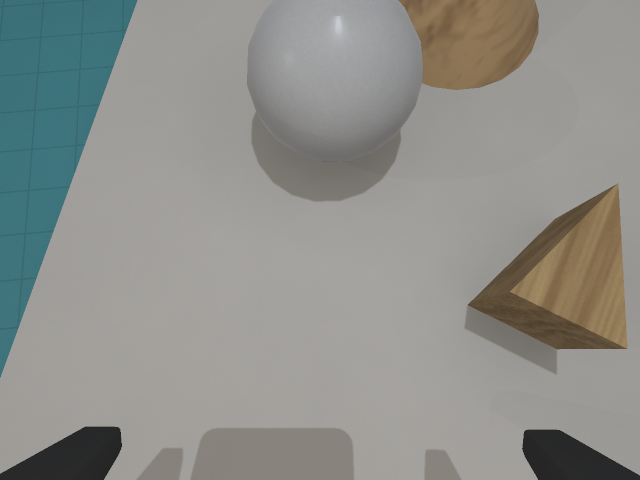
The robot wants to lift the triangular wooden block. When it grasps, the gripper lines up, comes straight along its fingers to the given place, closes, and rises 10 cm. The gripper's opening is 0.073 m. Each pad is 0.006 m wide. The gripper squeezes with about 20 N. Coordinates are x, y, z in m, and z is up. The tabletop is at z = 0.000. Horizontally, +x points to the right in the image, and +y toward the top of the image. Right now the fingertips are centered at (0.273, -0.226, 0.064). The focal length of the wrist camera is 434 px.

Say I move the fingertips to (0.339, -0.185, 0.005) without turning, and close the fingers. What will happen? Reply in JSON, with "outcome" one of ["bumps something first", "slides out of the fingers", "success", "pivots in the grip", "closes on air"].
{"outcome": "success"}

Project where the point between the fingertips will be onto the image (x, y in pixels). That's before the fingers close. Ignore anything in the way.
(519, 272)

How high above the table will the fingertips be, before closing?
0.005 m

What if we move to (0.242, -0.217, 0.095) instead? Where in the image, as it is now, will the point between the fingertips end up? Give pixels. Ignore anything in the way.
(58, 404)

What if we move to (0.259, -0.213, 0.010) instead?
(275, 359)

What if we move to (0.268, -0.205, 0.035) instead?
(302, 329)

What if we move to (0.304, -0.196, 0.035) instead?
(441, 293)

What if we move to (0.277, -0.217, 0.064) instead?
(344, 386)

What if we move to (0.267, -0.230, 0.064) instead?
(288, 460)

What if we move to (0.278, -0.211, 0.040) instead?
(344, 353)
